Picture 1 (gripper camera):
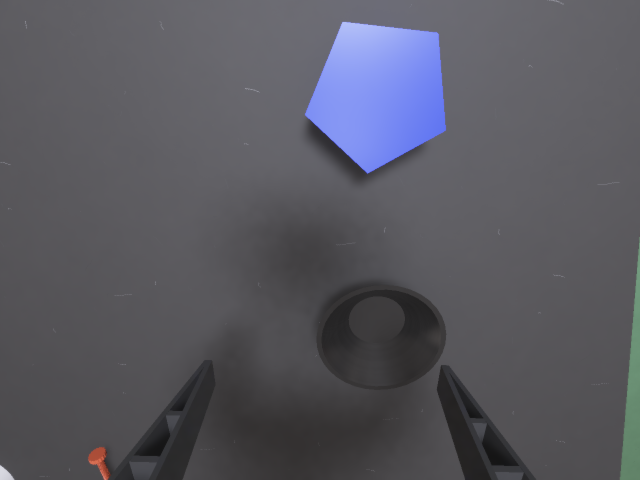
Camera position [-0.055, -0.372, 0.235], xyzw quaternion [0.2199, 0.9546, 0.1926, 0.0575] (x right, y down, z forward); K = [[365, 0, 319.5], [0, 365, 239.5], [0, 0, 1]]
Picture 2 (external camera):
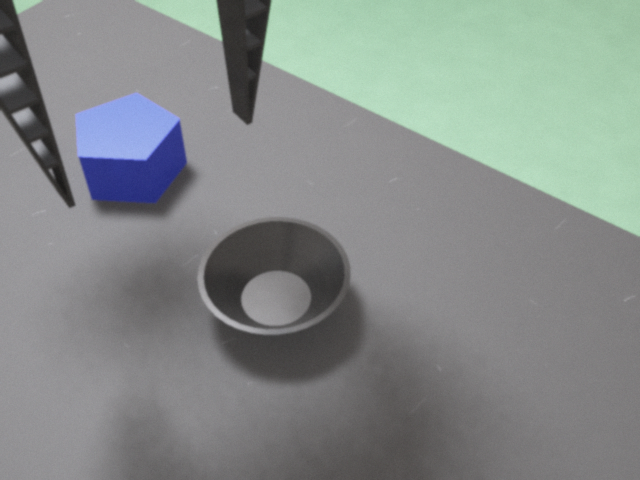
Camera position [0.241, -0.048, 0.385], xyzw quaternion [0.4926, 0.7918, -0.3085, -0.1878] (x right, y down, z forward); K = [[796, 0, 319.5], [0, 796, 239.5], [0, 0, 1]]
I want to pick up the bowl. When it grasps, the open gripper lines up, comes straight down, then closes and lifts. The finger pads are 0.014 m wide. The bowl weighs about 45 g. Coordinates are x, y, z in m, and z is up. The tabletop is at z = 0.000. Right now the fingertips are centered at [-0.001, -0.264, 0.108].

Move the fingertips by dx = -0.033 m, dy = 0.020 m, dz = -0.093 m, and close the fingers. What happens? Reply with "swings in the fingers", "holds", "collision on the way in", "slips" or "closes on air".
slips

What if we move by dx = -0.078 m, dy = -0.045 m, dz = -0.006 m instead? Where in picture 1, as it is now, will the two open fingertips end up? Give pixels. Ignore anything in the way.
[326, 210] and [594, 214]

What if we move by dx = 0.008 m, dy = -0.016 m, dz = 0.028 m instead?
[149, 404] and [424, 411]

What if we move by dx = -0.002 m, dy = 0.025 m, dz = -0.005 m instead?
[248, 399] and [456, 404]

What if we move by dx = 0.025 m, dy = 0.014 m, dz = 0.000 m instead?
[186, 409] and [398, 414]

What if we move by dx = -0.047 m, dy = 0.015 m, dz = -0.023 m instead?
[322, 328] and [527, 332]

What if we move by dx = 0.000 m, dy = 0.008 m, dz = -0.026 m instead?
[236, 346] and [430, 351]

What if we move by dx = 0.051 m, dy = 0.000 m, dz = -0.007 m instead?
[132, 395] and [335, 400]
